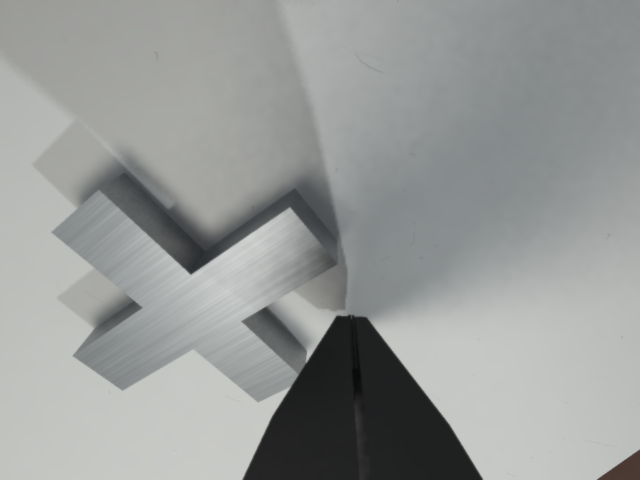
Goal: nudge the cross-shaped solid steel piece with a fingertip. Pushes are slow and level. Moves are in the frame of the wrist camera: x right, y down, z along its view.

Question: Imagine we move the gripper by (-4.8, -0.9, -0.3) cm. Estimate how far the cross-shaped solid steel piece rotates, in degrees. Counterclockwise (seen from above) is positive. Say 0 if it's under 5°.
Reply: 0

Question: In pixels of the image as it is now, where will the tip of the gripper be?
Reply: (218, 307)

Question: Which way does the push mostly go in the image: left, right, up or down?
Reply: left
